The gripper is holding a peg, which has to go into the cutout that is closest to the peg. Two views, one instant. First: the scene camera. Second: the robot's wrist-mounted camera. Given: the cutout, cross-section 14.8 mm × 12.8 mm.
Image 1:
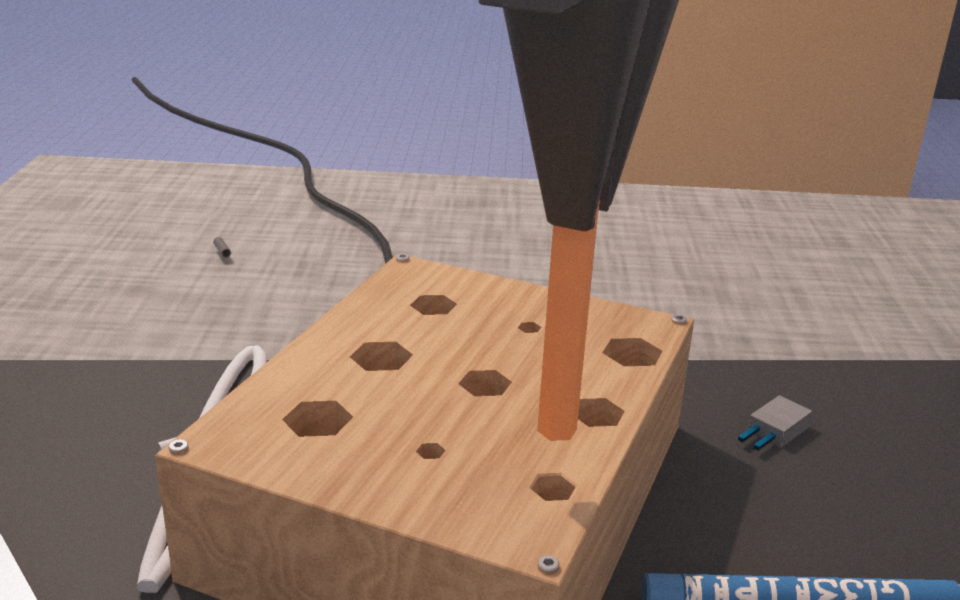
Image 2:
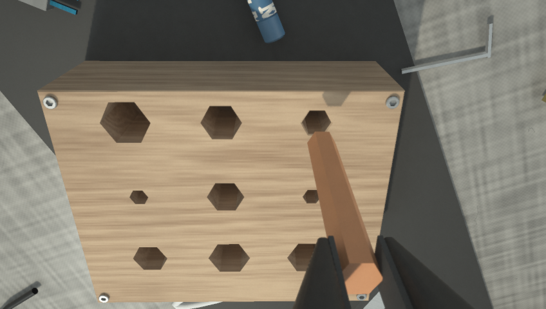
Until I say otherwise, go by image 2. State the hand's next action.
It's lined up and straight, so guide it straight in.
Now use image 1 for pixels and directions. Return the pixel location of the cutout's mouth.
[553, 486]
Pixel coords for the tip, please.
[557, 430]
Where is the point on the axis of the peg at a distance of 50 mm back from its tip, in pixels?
[569, 288]
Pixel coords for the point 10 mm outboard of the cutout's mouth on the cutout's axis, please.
[555, 461]
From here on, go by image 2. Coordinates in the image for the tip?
[321, 142]
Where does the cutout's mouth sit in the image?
[316, 122]
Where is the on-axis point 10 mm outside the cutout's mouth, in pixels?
[319, 131]
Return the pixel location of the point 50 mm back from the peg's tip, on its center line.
[339, 207]
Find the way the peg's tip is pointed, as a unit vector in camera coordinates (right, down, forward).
[-0.01, -0.47, 0.88]
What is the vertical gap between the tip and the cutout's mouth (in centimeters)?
2.17 cm
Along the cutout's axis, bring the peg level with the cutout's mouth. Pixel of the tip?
[315, 123]
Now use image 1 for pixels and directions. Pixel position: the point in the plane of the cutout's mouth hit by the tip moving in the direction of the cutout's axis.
[552, 485]
